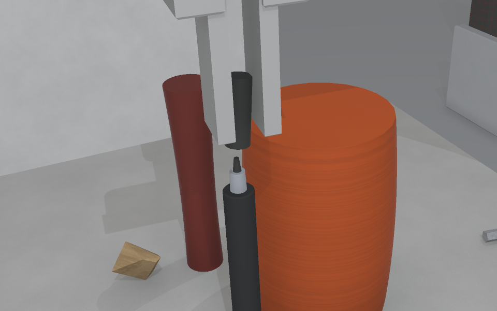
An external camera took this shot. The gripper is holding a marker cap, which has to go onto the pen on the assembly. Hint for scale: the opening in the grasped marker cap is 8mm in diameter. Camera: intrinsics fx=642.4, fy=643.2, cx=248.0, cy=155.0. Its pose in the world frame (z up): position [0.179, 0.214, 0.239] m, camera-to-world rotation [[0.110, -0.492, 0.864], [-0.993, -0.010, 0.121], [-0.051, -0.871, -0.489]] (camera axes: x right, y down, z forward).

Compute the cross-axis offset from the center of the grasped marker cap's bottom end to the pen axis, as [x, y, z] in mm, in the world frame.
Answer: [2.8, 1.3, 0.0]
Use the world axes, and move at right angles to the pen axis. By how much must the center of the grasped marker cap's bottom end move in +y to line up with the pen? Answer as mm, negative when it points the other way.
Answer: 1.3
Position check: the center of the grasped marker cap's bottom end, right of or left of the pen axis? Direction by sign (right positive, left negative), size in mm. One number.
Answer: 0.8
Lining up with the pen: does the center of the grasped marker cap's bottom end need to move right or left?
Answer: Left
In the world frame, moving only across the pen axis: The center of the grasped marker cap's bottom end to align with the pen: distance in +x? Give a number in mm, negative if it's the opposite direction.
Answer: 2.8
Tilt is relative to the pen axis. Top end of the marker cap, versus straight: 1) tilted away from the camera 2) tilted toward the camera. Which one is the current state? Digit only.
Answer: 1
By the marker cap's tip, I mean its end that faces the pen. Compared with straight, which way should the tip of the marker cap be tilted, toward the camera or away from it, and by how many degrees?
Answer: Away from the camera, 6°
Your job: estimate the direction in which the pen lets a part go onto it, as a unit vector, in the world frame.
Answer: [0.00, 0.00, -1.00]
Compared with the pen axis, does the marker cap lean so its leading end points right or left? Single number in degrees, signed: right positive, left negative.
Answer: -5
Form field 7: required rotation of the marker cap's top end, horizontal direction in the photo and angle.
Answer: Left, 5°
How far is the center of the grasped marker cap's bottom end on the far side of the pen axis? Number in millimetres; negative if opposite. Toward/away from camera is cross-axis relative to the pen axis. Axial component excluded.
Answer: -3.0
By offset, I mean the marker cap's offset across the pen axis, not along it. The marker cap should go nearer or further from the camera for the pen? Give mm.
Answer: Further, 3.0 mm.
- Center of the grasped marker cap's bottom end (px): (237, 144)
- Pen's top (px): (236, 157)
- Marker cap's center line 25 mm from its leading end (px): (238, 84)
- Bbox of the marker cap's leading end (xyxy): [224, 140, 250, 150]
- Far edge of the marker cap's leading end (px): (237, 140)
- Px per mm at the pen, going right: 2.5
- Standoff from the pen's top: 7.5 mm
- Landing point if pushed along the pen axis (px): (238, 161)
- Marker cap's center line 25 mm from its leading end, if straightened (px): (233, 86)
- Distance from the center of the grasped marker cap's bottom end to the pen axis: 3.1 mm
